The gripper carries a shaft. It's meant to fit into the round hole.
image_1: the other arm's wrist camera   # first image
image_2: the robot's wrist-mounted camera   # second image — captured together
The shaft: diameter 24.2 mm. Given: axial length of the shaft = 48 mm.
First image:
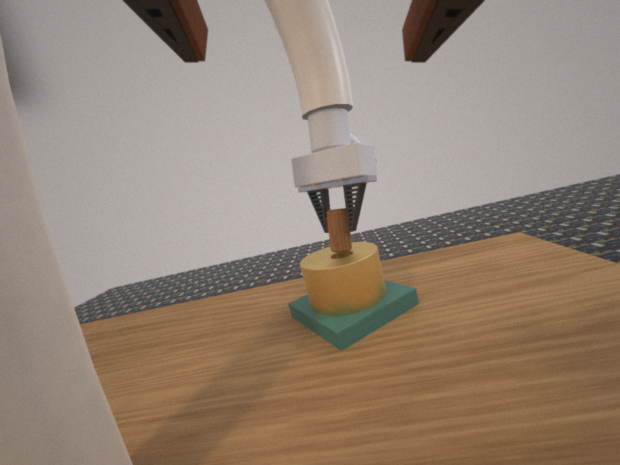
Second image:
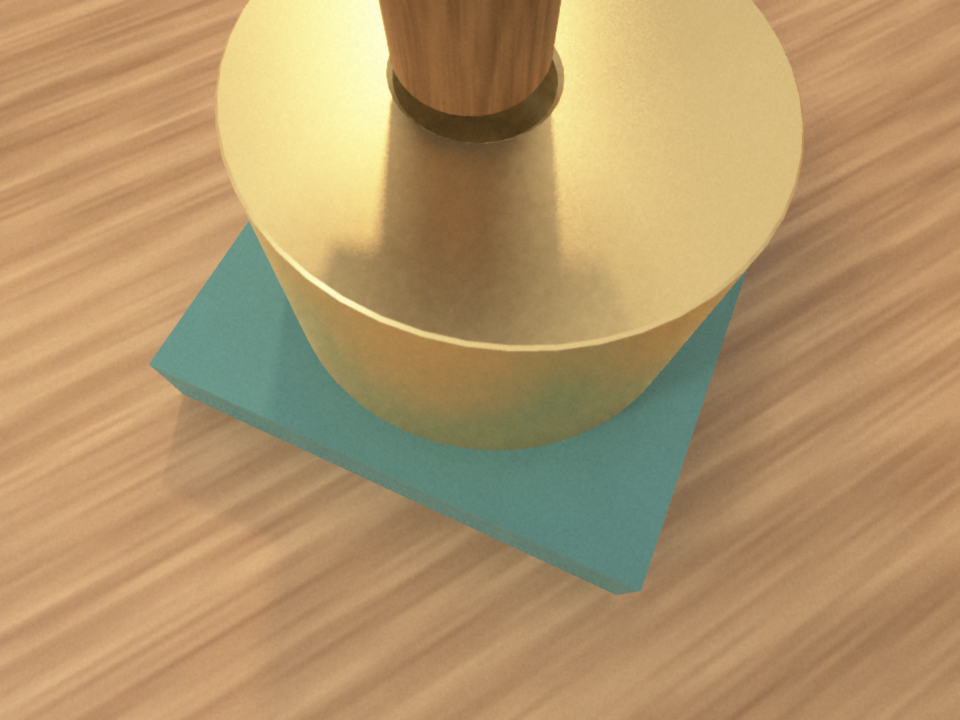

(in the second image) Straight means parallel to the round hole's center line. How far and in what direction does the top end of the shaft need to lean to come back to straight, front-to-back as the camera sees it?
9° away from the camera

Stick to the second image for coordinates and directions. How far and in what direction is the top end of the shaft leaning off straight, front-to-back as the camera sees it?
9° toward the camera

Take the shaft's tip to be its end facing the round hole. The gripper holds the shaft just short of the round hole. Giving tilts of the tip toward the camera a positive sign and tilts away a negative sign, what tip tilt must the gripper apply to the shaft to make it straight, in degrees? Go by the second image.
+9°

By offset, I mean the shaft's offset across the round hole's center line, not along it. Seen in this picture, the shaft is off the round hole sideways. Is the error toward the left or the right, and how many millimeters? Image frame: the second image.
Toward the left, 1 mm

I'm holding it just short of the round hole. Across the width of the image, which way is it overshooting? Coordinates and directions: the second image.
To the left.

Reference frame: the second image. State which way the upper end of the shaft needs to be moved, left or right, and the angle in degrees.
Right, 2 degrees

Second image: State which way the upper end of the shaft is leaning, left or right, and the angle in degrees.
Left, 2 degrees

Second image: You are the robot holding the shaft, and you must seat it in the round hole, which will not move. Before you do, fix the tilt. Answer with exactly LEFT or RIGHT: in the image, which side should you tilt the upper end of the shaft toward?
RIGHT
